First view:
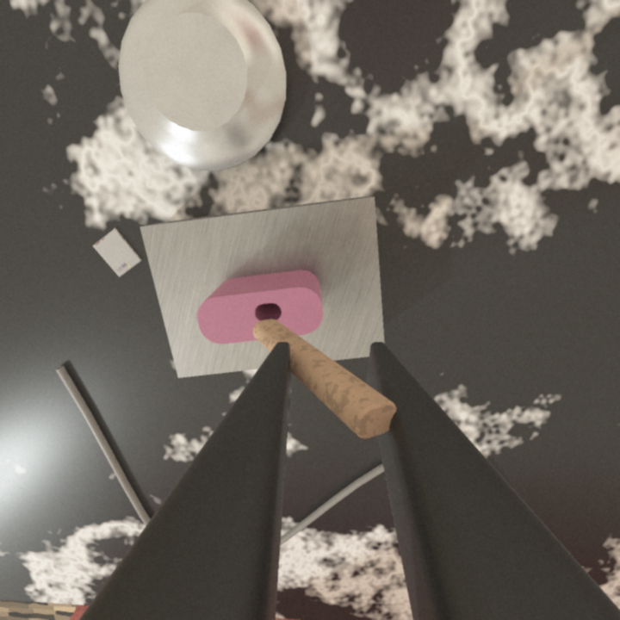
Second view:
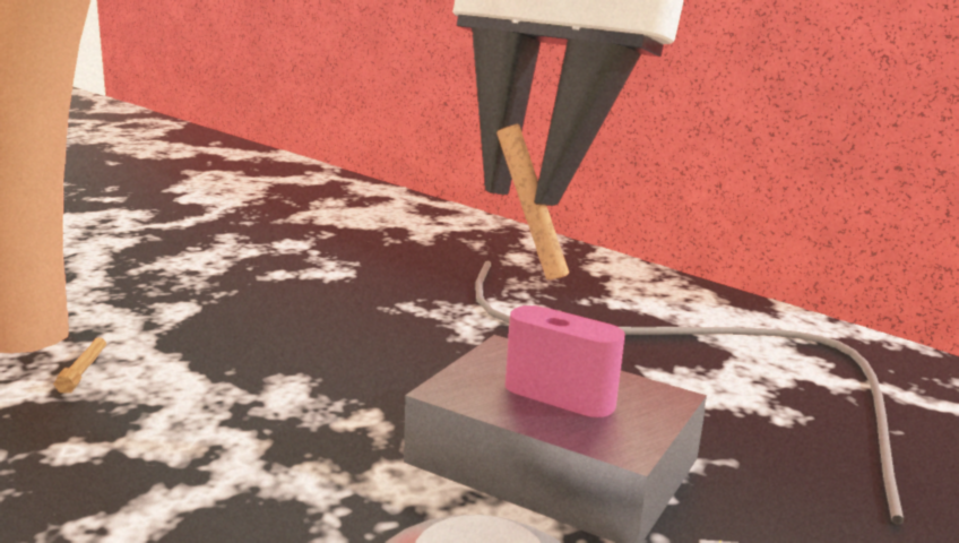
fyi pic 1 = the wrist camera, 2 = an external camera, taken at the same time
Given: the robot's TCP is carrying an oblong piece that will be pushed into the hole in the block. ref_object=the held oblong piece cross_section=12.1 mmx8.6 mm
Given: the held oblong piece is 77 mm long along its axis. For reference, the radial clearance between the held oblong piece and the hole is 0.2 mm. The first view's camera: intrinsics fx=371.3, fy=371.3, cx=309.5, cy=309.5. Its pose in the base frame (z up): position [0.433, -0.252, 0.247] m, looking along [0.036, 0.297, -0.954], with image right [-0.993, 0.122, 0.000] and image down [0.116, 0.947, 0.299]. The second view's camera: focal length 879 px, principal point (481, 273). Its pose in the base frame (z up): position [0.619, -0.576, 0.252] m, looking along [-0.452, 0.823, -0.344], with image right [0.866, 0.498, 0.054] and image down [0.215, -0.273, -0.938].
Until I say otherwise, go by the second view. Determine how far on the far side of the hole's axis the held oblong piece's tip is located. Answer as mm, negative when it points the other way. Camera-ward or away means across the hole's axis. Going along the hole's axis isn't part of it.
0.6
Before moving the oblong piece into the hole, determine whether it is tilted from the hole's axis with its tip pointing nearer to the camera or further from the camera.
nearer
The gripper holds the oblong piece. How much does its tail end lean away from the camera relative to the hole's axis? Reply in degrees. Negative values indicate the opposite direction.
12
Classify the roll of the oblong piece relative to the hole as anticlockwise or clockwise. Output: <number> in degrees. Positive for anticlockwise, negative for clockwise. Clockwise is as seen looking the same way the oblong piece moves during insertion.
-7
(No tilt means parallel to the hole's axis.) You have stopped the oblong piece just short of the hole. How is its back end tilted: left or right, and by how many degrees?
Left, 23°
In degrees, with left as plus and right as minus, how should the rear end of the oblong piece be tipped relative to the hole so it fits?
-23°
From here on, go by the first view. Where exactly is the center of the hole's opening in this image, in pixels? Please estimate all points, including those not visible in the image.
(268, 312)
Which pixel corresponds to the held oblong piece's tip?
(266, 329)
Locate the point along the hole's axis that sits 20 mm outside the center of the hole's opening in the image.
(263, 327)
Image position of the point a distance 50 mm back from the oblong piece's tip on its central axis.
(323, 376)
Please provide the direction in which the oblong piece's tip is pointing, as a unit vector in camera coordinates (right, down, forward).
[-0.44, -0.23, 0.87]
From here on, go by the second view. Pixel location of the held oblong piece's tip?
(557, 277)
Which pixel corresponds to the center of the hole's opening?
(557, 321)
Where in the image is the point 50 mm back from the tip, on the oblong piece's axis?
(525, 180)
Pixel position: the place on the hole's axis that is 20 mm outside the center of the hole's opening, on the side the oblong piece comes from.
(560, 284)
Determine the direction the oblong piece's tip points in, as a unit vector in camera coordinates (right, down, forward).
[0.32, 0.94, 0.10]
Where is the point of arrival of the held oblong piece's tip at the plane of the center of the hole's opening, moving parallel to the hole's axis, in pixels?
(554, 320)
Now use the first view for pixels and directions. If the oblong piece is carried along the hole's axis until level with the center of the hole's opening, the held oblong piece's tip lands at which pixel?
(272, 311)
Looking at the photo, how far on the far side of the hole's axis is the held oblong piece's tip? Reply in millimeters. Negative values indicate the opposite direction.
-1.0
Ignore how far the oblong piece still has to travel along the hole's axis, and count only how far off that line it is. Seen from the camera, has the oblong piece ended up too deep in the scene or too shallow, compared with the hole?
Too shallow
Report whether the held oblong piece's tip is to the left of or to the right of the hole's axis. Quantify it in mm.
right, 1.6 mm
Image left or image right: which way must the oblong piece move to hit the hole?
Image left
